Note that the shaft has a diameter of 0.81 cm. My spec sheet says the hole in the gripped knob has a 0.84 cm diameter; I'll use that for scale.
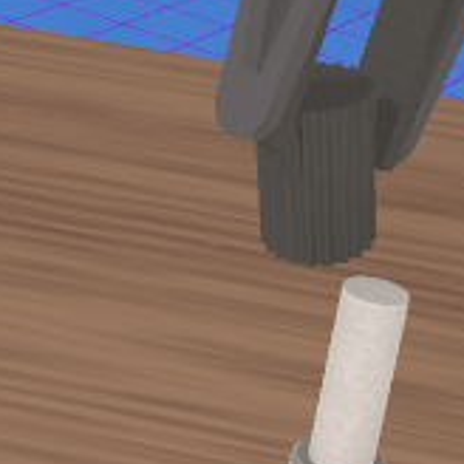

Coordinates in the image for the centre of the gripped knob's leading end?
(318, 236)
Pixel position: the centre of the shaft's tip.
(376, 290)
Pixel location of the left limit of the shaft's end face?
(343, 283)
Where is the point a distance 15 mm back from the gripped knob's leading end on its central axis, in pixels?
(314, 129)
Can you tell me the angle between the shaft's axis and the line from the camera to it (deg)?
68
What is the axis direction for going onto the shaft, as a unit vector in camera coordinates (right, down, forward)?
[-0.16, 0.95, 0.27]
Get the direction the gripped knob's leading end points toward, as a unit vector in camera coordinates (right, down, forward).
[0.06, 0.90, 0.42]
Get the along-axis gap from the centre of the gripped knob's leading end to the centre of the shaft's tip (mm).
2.1
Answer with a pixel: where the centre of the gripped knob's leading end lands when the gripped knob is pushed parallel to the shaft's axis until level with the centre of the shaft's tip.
(315, 251)
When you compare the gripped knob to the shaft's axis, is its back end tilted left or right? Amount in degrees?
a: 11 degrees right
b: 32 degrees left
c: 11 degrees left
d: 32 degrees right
c
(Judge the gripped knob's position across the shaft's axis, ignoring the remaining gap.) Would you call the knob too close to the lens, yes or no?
No
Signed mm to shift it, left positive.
-8.3 mm
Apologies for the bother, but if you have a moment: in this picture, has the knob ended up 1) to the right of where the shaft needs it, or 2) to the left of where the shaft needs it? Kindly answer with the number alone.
2
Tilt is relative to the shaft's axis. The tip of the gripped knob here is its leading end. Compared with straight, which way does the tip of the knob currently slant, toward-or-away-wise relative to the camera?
Away from the camera
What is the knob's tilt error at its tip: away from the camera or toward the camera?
The tip is off by 12° away from the camera.
